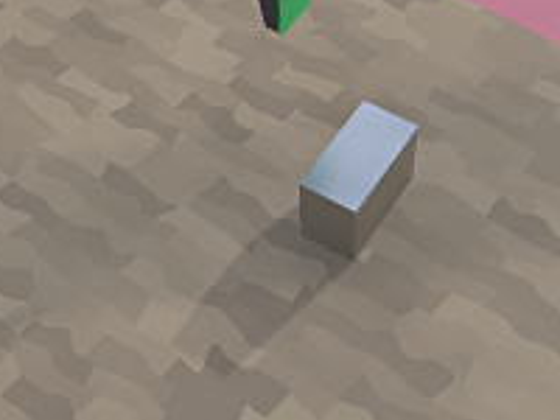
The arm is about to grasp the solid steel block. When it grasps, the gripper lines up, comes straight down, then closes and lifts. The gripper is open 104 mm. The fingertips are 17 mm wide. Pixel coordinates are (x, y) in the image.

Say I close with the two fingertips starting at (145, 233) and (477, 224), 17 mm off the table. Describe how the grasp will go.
It slips out as the fingers close.
